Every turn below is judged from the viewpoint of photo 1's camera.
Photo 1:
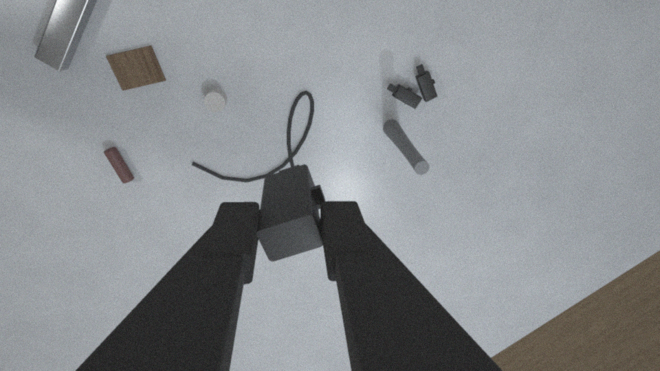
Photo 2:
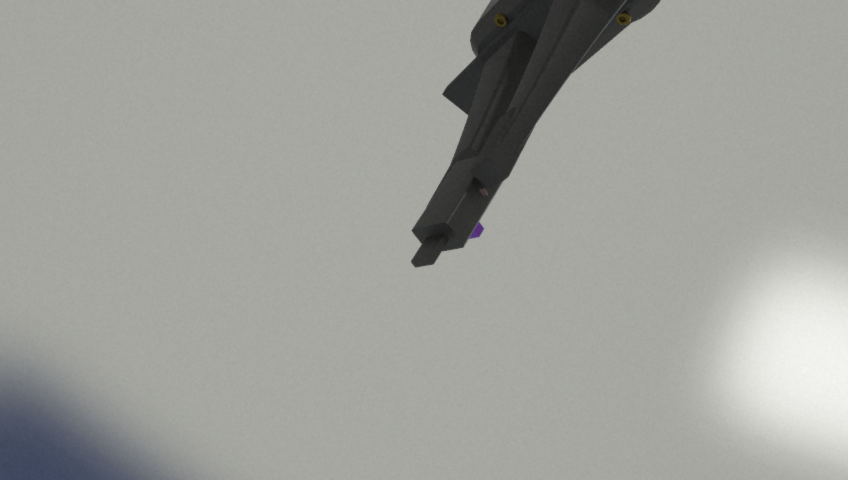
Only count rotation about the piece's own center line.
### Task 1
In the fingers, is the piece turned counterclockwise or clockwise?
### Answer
counterclockwise
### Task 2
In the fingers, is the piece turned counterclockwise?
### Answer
yes
